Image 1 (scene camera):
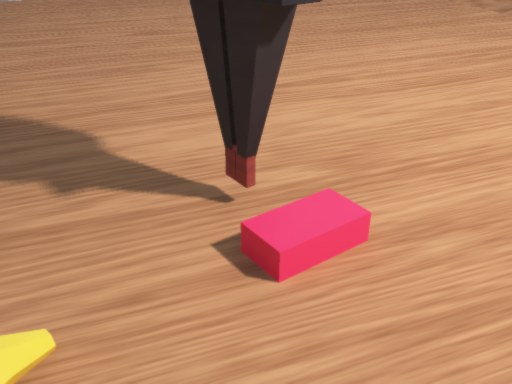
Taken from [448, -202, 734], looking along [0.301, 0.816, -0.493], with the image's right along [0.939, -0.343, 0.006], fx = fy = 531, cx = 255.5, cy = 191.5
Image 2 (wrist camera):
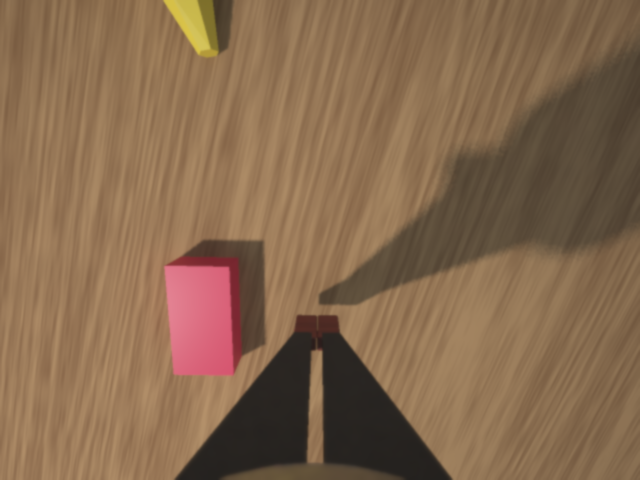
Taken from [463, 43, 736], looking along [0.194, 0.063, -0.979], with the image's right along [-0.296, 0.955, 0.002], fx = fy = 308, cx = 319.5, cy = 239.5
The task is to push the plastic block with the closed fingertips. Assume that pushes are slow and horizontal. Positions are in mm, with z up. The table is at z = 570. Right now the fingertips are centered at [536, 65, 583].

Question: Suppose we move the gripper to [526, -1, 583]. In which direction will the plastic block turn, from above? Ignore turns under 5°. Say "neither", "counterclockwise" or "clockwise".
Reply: counterclockwise

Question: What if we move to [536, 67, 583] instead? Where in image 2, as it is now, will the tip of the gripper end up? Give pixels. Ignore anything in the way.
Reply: [321, 321]

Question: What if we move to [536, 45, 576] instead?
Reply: [283, 304]

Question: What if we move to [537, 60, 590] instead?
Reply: [307, 325]
